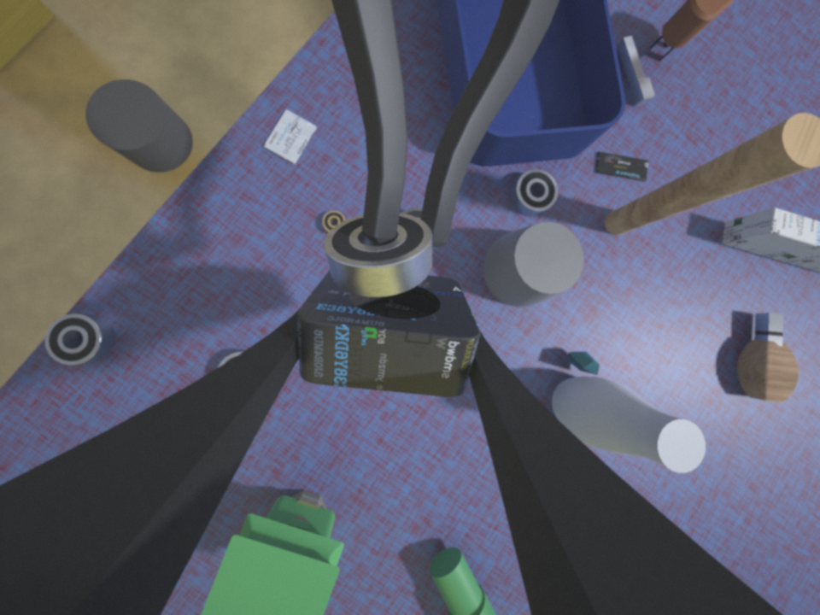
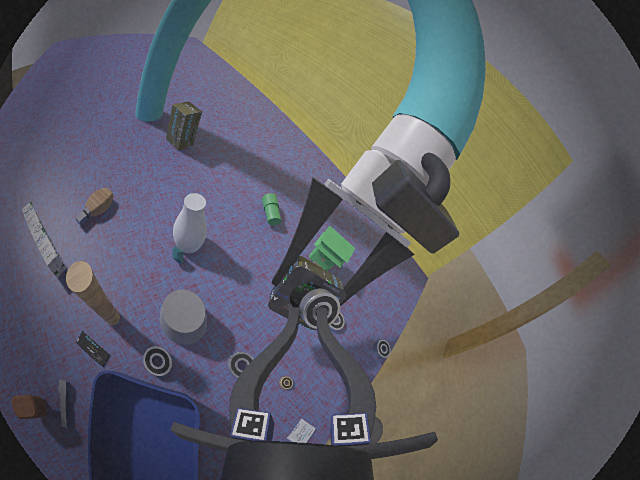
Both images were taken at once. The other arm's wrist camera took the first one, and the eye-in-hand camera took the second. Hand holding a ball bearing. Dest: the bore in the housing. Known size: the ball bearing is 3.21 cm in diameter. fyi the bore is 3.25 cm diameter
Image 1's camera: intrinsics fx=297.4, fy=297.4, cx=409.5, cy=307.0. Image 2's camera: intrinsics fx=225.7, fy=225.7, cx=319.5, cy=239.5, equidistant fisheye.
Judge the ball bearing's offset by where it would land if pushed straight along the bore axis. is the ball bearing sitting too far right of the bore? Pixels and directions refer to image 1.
no

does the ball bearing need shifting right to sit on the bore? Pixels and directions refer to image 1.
yes

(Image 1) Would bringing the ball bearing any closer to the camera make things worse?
Yes

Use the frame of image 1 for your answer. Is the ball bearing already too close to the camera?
Yes

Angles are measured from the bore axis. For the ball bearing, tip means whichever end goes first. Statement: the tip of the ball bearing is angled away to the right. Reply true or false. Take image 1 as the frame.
true

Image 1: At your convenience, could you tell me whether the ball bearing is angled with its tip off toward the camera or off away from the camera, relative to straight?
Away
